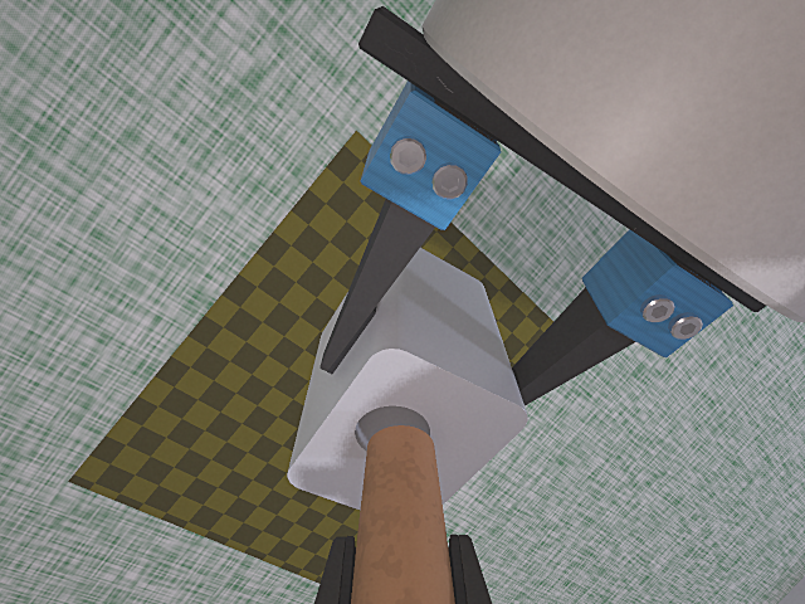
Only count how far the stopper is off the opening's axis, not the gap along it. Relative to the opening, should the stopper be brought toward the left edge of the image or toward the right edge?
It should be brought toward the left edge.
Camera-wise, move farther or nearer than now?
Nearer
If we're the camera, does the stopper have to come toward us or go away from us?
toward us
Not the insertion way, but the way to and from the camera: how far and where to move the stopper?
1.7 mm closer to the camera
